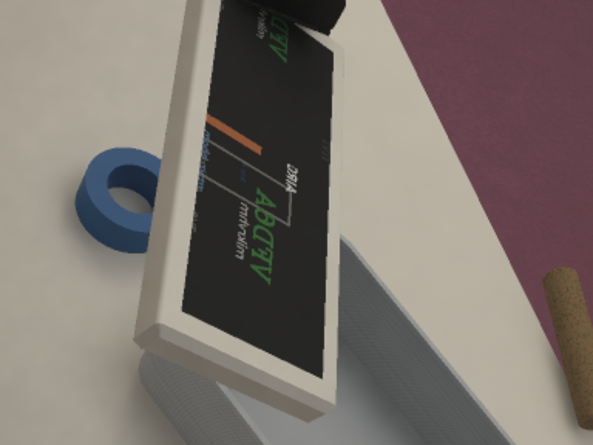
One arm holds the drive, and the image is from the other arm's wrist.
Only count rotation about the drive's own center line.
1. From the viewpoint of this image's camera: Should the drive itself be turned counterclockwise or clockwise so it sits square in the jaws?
counterclockwise

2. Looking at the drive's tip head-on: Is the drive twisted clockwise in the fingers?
yes
